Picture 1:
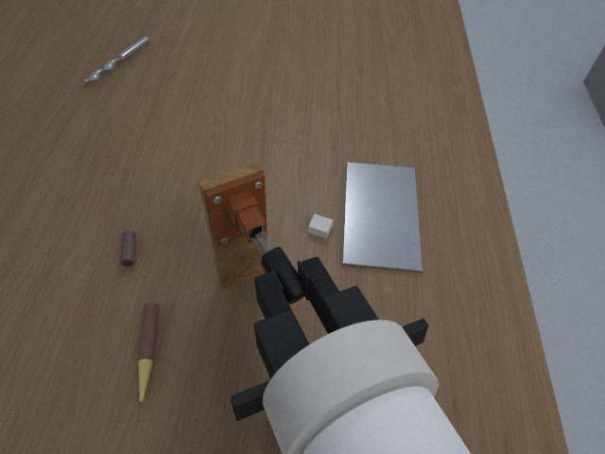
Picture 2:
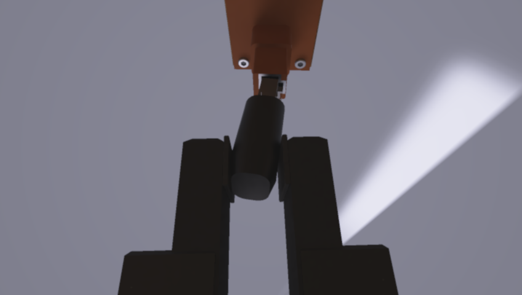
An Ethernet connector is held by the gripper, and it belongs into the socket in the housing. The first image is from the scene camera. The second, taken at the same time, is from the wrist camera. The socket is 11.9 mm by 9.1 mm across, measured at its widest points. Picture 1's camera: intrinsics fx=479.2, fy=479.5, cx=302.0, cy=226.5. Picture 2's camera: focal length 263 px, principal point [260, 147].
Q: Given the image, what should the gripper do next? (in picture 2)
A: Swing the Ethernet connector's tail end 5° right and 10° away from the camera, pivoting on its leading end. Move the Ethernet connector 0.1 cm away from the camera. Then push it straight in.
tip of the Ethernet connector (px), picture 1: [258, 236]
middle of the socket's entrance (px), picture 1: [257, 233]
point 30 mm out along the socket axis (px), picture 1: [277, 268]
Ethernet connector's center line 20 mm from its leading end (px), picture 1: [274, 261]
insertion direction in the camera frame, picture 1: [-0.46, -0.71, 0.52]
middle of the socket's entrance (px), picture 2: [269, 86]
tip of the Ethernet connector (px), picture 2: [269, 90]
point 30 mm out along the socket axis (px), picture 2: [267, 147]
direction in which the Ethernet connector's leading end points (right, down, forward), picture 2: [0.14, -0.74, 0.66]
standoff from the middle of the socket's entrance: 0.3 cm
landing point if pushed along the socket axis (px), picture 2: [269, 85]
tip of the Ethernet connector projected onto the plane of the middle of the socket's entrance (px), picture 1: [257, 233]

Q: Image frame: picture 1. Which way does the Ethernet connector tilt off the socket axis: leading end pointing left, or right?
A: left

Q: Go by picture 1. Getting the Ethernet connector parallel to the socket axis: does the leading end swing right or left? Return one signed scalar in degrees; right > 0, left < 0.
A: 2
